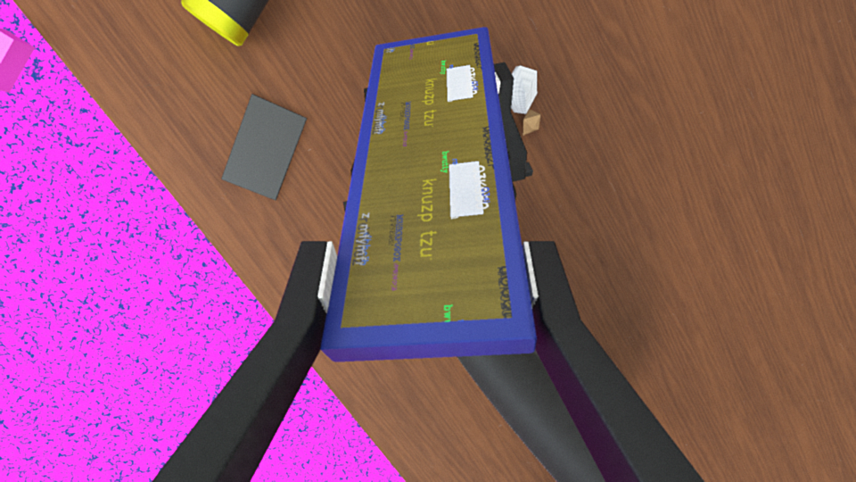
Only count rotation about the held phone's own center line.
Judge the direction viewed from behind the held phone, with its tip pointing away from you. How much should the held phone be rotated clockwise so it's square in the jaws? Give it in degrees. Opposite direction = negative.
+10
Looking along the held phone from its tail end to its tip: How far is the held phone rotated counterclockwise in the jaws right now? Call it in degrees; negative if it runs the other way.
+10
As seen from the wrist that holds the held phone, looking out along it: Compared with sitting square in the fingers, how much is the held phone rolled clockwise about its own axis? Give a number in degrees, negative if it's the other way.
-10
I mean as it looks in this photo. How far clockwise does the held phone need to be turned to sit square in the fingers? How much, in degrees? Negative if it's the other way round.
+10
